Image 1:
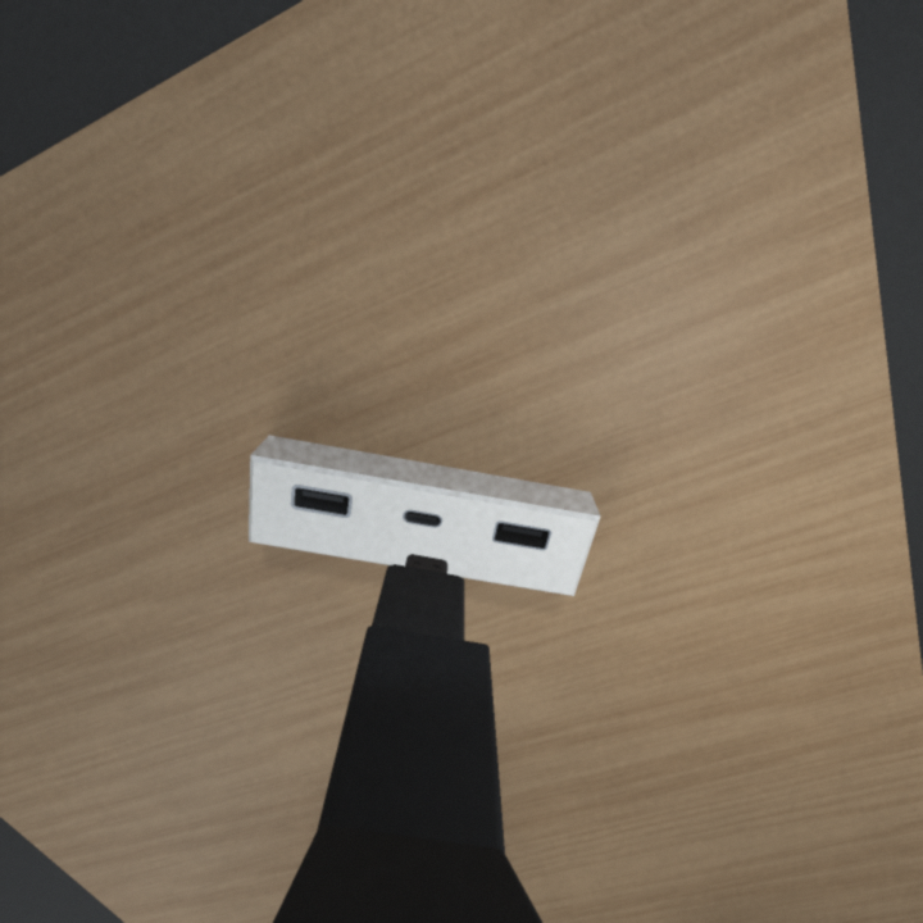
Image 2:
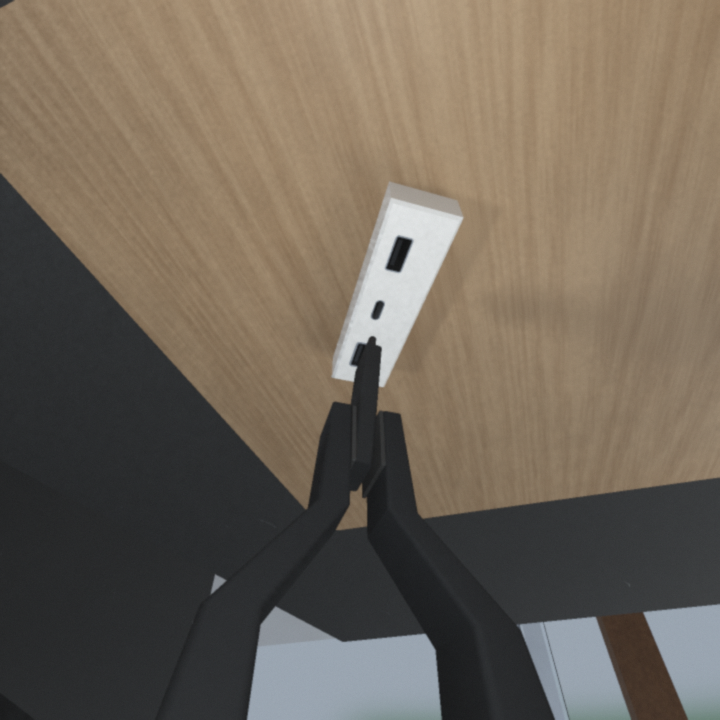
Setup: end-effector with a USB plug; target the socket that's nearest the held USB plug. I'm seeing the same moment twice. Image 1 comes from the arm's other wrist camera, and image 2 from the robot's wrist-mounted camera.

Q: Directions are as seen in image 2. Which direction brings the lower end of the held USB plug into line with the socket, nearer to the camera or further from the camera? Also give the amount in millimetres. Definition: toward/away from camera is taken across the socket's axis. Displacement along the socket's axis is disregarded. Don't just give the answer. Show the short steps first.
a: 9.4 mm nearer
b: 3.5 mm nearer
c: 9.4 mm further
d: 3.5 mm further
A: Image 2: tip at (369, 344), socket at (377, 310)
Image 1: tip at (427, 561), socket at (422, 518)
Let g be the gap along the axis, d the offset away from image 2's camera, and s the offset to the right in image 2
s ≈ -3.1 mm
In image 2 it looks 11.1 mm out along the axis: 0.62 g + 0.79 d + 0.01 s = 11.1
In image 1 it looks 2.4 mm across the axis (right is positive): -0.95 d + 0.31 s = 2.4
Solving: g = 22.5 mm, d = -3.5 mm
Answer: d
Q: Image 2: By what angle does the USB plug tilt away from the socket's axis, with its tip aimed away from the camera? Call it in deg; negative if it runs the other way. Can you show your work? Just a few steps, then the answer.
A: If it were straight, the USB plug would be seen about 43° from end-on
It's seen about 41° from end-on
Its tail end leans 43 - 41 = 2° nearer to the camera, so its tip points further from the camera
Answer: 2
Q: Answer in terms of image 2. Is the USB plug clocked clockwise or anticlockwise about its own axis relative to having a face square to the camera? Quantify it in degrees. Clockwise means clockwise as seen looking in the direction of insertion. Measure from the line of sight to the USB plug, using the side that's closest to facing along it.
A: 12 degrees clockwise
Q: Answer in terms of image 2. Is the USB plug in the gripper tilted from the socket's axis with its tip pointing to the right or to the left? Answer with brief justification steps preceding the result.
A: Tip at (369, 344)
30 mm back along its center line: (361, 416)
If it were straight, that would be at (371, 418)
The difference has a component of 9.6 px to the left
At about 3.63 px/mm, that's 9.6 / 3.63 = 2.6 mm
Its tail end leans asin(2.6 / 30) = 5° that way, so its tip points to the right
Answer: right
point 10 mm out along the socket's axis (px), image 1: (418, 541)
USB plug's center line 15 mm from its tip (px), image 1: (421, 605)
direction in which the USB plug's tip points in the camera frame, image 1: [0.01, -0.33, 0.95]
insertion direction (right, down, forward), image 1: [0.03, -0.41, 0.91]
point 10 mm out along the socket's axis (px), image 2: (378, 327)
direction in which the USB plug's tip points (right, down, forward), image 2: [0.09, -0.68, 0.73]
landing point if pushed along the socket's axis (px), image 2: (369, 303)
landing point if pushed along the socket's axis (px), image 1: (435, 506)
